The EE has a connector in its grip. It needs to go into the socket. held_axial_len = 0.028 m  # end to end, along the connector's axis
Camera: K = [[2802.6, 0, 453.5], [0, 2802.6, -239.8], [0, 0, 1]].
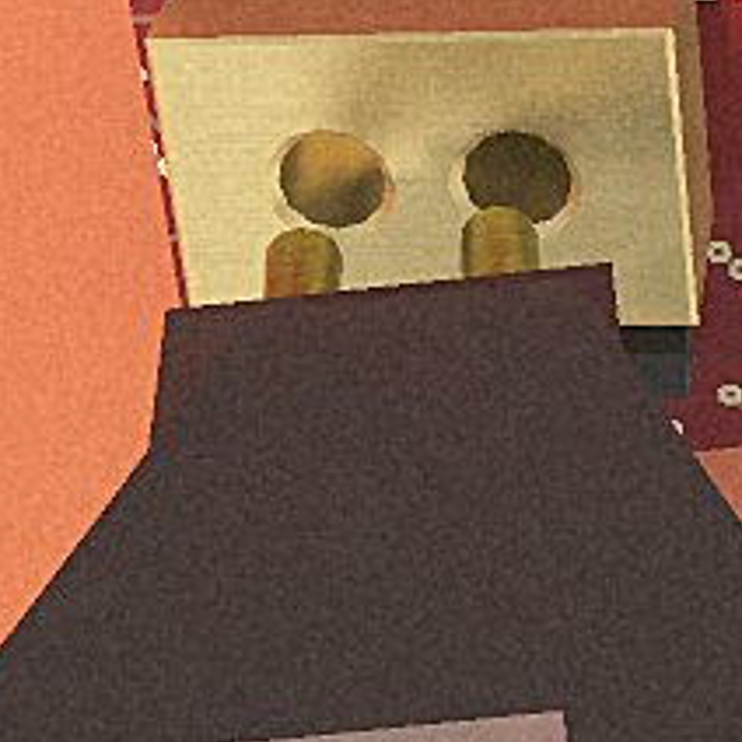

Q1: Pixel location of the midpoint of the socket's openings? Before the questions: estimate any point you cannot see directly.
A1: [421, 186]

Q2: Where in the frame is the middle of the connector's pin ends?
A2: [401, 250]

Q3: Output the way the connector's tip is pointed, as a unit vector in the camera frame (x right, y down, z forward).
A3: [-0.02, -0.40, 0.92]

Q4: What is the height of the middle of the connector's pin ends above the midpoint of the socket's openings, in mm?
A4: 7

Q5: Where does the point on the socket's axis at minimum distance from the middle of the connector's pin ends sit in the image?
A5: [401, 250]

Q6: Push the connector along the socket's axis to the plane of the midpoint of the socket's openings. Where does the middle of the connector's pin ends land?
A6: [421, 185]

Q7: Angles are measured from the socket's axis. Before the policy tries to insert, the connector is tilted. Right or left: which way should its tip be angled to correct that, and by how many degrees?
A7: Right, 10 degrees

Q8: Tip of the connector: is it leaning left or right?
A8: Left.

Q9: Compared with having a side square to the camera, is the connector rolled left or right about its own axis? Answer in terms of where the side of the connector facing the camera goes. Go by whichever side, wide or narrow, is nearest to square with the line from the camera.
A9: left

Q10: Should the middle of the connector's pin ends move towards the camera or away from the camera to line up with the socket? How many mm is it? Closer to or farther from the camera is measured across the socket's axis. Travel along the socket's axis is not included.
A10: 0 mm

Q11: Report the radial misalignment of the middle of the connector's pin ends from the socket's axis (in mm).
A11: 0

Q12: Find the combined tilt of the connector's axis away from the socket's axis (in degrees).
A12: 10
